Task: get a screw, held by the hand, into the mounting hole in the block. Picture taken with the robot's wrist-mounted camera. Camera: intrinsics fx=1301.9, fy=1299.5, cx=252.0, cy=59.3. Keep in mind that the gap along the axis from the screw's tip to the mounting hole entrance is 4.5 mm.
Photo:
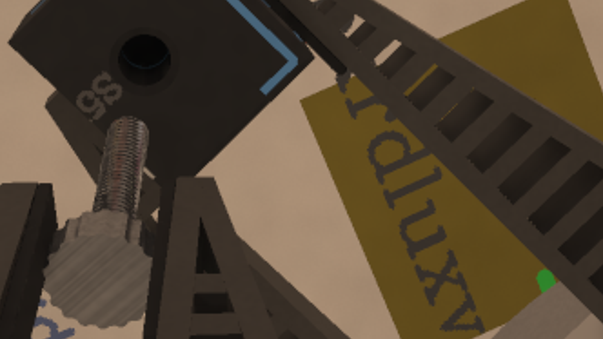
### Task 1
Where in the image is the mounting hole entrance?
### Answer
(144, 61)

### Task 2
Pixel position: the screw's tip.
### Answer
(128, 132)

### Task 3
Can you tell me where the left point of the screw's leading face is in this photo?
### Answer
(108, 132)

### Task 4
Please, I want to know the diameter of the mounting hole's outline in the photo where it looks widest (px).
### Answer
53 px

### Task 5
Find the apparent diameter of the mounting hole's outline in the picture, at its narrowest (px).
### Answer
51 px

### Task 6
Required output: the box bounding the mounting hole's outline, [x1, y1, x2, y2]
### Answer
[118, 35, 170, 87]

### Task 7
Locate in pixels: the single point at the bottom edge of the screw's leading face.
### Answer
(129, 150)

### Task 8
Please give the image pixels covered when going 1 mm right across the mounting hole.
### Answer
10.2

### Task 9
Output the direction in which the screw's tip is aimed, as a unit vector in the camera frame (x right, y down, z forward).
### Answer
[0.01, -0.47, 0.88]

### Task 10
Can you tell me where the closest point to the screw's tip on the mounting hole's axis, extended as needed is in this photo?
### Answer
(144, 70)

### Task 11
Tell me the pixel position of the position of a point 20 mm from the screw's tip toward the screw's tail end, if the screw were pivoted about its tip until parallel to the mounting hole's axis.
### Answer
(124, 191)

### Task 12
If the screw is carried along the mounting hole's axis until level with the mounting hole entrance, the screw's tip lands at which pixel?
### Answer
(129, 122)

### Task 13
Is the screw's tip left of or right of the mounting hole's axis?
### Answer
Left

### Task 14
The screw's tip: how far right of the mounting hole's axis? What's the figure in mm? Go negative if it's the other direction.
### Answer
-2

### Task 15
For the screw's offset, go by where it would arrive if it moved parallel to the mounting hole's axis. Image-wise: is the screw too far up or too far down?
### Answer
Too far down

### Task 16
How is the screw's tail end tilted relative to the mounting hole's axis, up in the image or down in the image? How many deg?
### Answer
Down, 17°

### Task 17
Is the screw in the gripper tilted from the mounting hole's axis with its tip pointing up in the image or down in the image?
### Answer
Up
